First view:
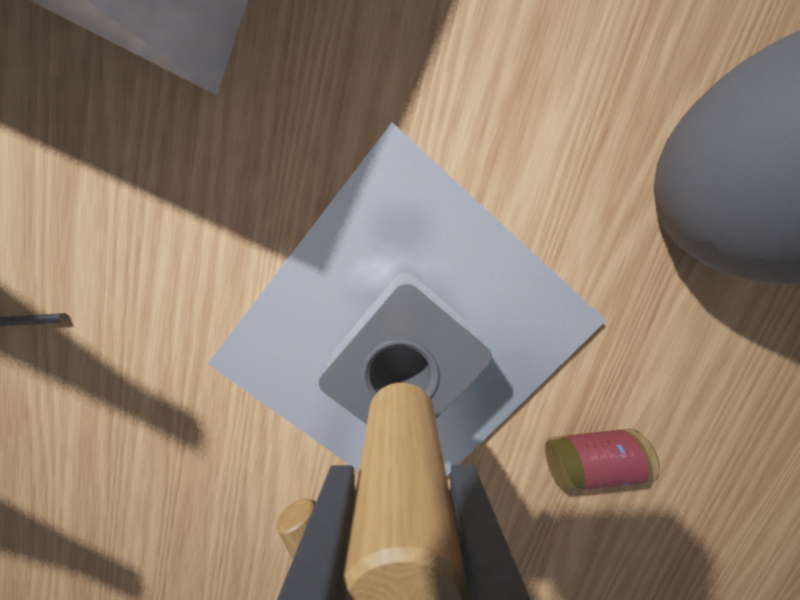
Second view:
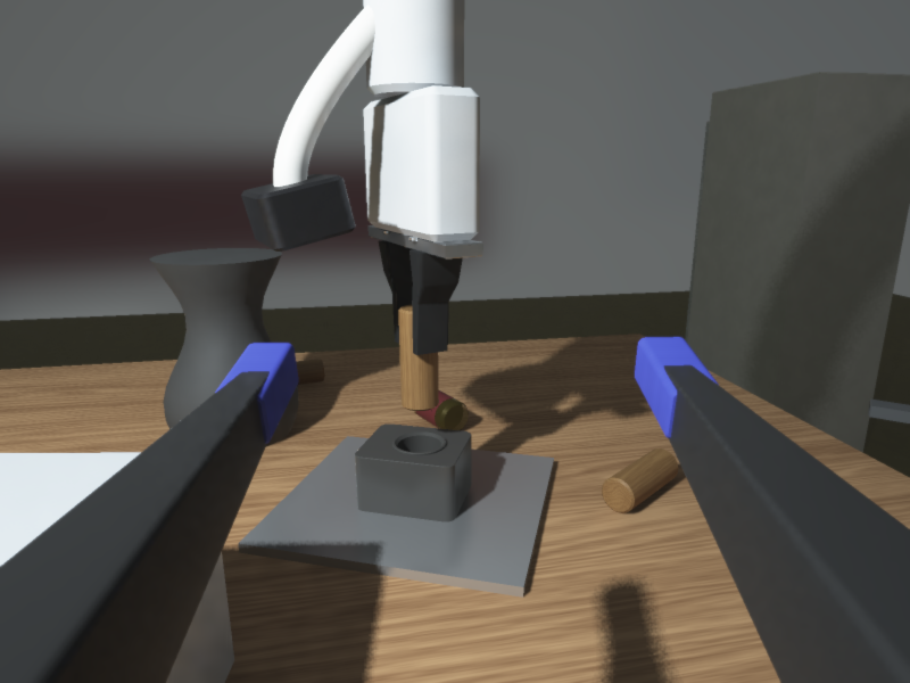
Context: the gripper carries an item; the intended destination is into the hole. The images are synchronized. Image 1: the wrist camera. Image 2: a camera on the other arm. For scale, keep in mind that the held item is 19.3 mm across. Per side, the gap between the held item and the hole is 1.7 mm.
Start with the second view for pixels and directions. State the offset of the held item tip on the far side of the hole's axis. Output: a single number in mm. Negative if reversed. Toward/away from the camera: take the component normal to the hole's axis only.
+0.8
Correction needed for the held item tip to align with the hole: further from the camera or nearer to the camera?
Nearer
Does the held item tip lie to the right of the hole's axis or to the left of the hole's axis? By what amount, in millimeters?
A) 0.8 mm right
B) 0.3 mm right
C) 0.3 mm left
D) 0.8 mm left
A
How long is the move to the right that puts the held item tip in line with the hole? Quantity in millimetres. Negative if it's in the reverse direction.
-0.8
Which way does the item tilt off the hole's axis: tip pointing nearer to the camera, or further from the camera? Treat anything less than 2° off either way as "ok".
ok
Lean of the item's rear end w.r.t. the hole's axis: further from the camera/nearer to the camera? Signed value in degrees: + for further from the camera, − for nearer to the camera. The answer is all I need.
0
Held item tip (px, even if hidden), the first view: x=401, y=410
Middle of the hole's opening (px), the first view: x=400, y=377
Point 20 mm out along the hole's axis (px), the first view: x=400, y=407
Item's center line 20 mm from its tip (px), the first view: x=402, y=456
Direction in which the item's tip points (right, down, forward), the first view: [0.00, -0.21, 0.98]
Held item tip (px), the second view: x=420, y=405
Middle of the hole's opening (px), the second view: x=419, y=441
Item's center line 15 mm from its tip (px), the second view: x=419, y=377
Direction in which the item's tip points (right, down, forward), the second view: [0.00, 0.96, 0.27]
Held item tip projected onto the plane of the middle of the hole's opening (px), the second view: x=420, y=441
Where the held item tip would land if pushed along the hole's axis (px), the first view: x=401, y=379
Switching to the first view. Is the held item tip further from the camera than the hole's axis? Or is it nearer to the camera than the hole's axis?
Further
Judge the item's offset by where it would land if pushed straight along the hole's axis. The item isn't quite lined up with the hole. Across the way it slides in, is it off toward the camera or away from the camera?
away
